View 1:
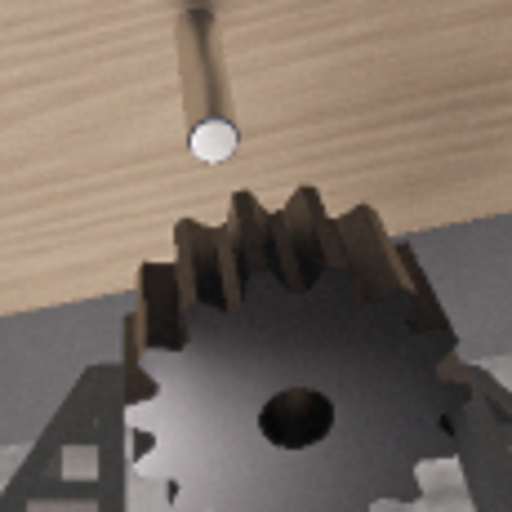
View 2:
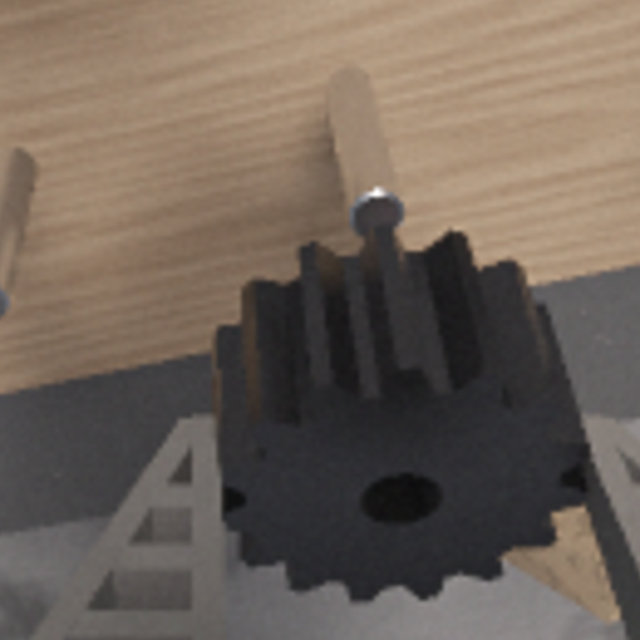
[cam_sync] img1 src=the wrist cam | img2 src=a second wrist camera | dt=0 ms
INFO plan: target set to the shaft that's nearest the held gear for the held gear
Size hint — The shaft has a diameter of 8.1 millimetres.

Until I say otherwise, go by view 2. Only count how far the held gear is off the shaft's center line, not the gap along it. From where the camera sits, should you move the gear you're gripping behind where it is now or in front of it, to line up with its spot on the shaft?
Behind
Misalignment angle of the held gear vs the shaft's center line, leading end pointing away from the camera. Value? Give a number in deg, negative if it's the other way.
-7.3
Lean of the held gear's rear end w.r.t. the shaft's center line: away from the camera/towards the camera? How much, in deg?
Away, 7.3°
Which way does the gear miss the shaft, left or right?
left
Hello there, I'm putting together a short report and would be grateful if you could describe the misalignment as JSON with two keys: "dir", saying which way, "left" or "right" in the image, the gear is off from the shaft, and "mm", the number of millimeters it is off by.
{"dir": "left", "mm": 3}
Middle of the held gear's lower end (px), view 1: [274, 324]
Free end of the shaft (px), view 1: [214, 141]
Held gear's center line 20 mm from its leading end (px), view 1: [295, 415]
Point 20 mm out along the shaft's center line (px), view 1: [225, 212]
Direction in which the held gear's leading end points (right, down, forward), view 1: [0.01, -0.56, 0.83]
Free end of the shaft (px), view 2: [377, 217]
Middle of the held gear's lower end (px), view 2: [378, 358]
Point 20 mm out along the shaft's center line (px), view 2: [394, 297]
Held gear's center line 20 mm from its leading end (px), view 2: [400, 494]
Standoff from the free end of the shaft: 0.039 m
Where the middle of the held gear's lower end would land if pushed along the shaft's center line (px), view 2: [345, 187]
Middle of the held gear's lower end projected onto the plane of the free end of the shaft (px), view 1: [243, 169]
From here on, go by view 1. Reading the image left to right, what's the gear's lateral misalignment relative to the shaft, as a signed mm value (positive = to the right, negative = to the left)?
+4 mm
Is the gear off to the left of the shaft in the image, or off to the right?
It's off to the right.
